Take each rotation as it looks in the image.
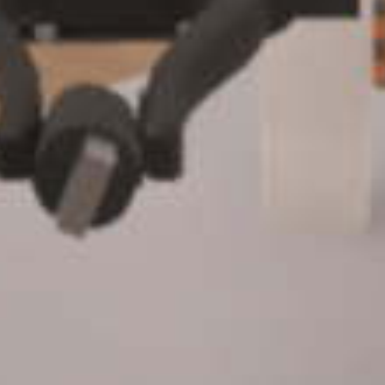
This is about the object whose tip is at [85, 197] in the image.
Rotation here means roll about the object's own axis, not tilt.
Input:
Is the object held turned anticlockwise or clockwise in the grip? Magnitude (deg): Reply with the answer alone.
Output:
clockwise, 23°

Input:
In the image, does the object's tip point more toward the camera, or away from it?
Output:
toward
